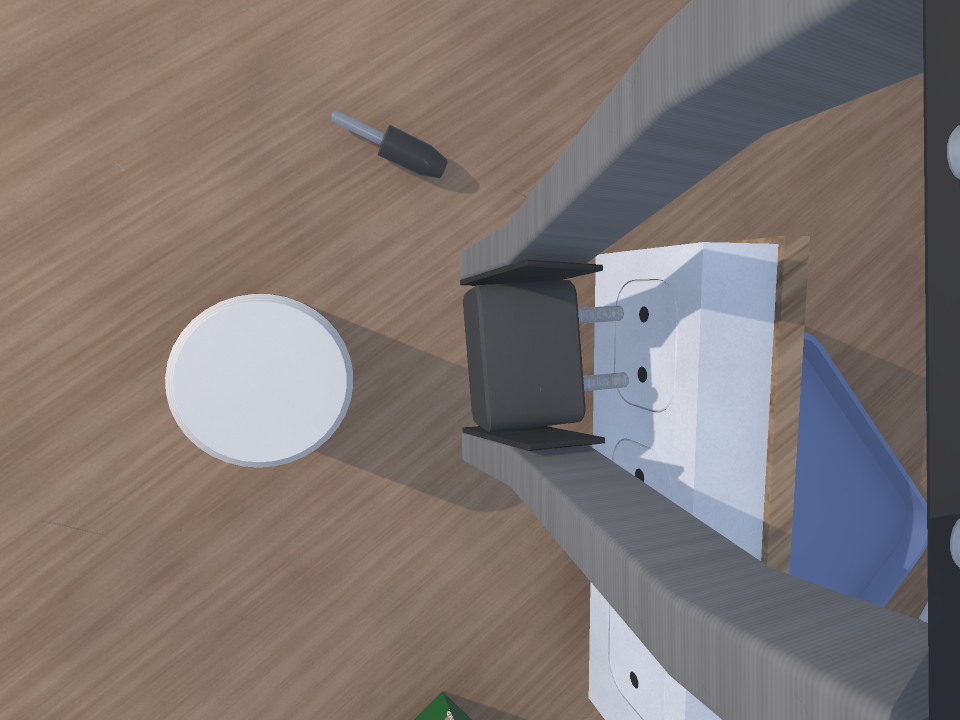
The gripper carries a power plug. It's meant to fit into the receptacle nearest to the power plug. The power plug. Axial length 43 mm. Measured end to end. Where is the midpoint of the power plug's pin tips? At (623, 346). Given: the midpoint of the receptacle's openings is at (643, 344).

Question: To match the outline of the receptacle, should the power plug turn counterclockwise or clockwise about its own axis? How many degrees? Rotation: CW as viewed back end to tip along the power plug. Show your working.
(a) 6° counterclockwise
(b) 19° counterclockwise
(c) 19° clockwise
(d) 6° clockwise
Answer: Across its tip, its midline runs from (620, 305) to (626, 386)
Matched to the receptacle, that would run from (622, 305) to (624, 386)
So it's rolled about 6° counterclockwise
Answer: d

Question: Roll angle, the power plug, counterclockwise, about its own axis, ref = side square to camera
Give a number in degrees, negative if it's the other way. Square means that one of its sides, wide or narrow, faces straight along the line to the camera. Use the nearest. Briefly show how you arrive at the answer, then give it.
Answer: Across its tip, its midline runs from (620, 305) to (626, 386)
Square to the camera, that would run from (620, 305) to (627, 386)
So it's rolled about 1° clockwise
Answer: -1

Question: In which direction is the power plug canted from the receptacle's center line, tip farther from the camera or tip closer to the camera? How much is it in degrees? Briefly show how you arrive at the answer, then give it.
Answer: Tip at (623, 346)
30 mm back along its center line: (521, 355)
If it were straight, that would be at (526, 350)
The difference has a component of 6.3 px farther from the camera
At about 1.47 px/mm, that's 6.3 / 1.47 = 4.3 mm
Its back end leans asin(4.3 / 30) = 8° that way, so its tip points closer to the camera
Answer: Closer, 8°

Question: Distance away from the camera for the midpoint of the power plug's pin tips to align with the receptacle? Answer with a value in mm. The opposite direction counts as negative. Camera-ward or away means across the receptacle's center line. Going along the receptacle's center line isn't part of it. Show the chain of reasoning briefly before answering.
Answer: Tip at (623, 346), receptacle at (643, 344)
Gap along the axis ≈ 15.6 mm
Pushed straight in, it lands at (669, 344)
Its miss has a component of 26.4 px closer to the camera
Scale that way ≈ 2.03 px/mm
Offset = 26.4 / 2.03 = 13.0 mm
Answer: +13.0

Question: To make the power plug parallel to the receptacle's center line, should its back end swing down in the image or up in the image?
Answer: Up

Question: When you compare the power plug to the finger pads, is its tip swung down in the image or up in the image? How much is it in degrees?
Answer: Up, 4°

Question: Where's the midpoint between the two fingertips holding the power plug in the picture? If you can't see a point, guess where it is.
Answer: (494, 355)

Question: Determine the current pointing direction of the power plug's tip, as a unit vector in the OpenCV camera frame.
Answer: [0.98, -0.08, 0.19]
